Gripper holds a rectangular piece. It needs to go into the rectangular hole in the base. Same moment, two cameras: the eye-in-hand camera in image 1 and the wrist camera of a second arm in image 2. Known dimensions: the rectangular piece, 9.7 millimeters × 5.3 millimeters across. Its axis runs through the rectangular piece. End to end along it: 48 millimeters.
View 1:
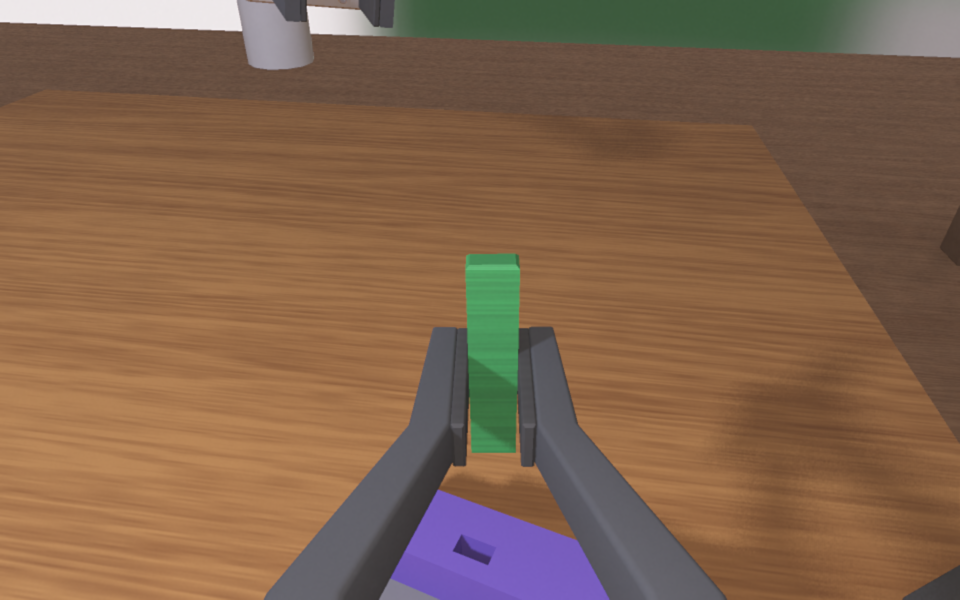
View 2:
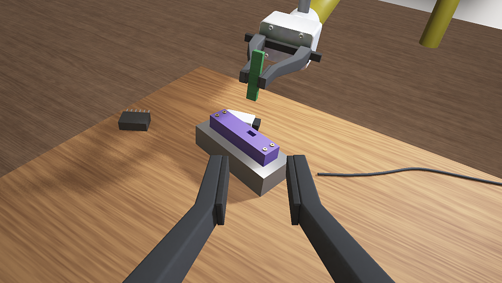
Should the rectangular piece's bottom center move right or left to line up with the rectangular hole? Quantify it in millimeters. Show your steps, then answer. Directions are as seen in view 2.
Bottom at (251, 99), rectangular hole at (251, 133)
Gap along the axis ≈ 38.8 mm
Pushed straight in, it lands at (247, 131)
Its miss has a component of 3.8 px left
Scale that way ≈ 0.98 px/mm
Offset = 3.8 / 0.98 = 3.9 mm
Final answer: Right, 3.9 mm
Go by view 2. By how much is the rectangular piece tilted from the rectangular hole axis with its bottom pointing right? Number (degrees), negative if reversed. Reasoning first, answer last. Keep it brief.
Bottom at (251, 99)
30 mm back along its center line: (255, 70)
If it were straight, that would be at (255, 69)
The difference has a component of 0.6 px right
At about 1.14 px/mm, that's 0.6 / 1.14 = 0.5 mm
Its top leans asin(0.5 / 30) = 1° that way, so its bottom points left
Final answer: -1
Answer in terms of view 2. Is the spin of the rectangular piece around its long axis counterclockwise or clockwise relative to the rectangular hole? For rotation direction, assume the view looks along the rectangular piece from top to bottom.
Counterclockwise
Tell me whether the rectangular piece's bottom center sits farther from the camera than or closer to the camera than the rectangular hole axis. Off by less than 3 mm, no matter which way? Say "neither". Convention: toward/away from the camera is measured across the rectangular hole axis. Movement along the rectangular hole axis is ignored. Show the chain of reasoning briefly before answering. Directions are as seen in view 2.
View 2: bottom at (251, 99), rectangular hole at (251, 133)
View 1: bottom at (493, 445), rectangular hole at (474, 549)
Let g be the gap along the axis, d the offset away from view 2's camera, and s the offset to the right in view 2
s ≈ -3.8 mm
In view 2 it looks 31.9 mm out along the axis: 0.79 g + 0.61 d = 31.9
In view 1 it looks 21.3 mm out along the axis: 0.56 g - 0.79 d - 0.24 s = 21.3
Solving: g = 39.0 mm, d = 1.8 mm
Final answer: neither
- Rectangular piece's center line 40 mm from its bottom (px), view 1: (492, 294)
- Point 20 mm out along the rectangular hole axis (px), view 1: (474, 498)
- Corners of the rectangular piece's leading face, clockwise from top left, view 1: (475, 439), (511, 439), (512, 452), (474, 452)
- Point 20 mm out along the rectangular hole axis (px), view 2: (253, 117)
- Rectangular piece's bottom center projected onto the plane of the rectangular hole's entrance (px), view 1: (490, 551)
